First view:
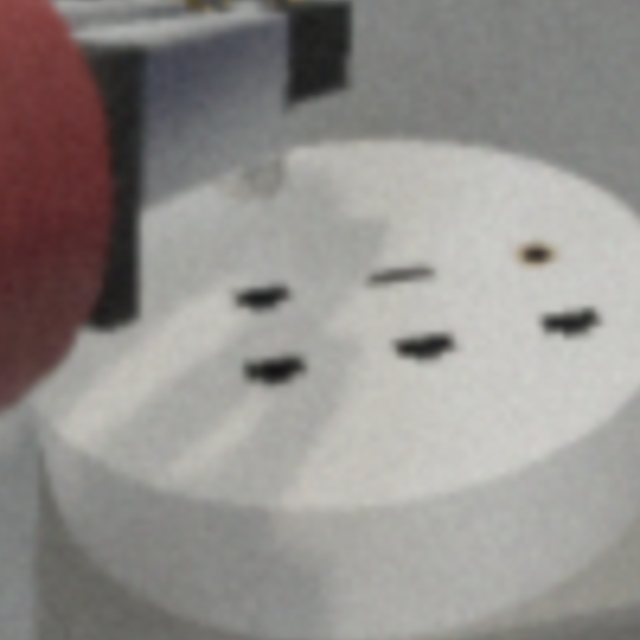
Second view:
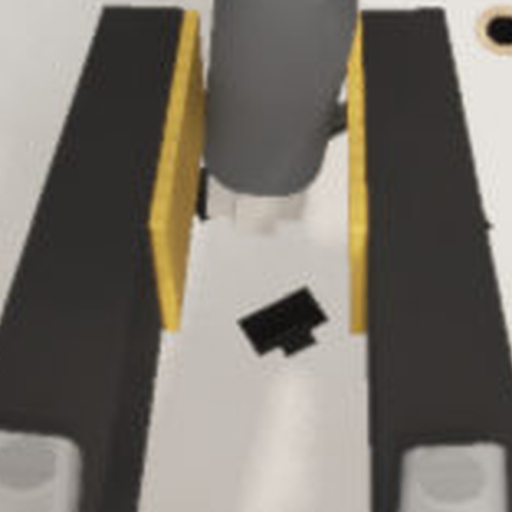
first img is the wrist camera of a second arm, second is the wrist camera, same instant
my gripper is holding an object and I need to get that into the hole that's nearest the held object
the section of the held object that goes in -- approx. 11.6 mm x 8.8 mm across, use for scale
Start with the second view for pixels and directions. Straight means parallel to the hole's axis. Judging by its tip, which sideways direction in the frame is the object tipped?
Left
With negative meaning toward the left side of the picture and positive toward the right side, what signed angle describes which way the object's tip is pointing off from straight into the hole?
-7°
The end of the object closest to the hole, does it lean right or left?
It leans left.
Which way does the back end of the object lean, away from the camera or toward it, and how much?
Toward the camera, 2 degrees.
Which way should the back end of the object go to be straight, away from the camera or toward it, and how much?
Away from the camera, 2 degrees.
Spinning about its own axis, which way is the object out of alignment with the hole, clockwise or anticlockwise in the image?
It's out clockwise.
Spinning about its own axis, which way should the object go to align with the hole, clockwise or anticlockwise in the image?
It should go anticlockwise.
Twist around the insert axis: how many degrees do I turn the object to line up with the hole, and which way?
31°, counterclockwise
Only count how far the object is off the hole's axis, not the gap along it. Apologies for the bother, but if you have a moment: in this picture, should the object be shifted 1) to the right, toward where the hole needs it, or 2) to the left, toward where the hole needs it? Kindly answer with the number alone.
1
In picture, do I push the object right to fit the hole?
Yes
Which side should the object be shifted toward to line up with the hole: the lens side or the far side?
the lens side
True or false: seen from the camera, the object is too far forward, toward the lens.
False
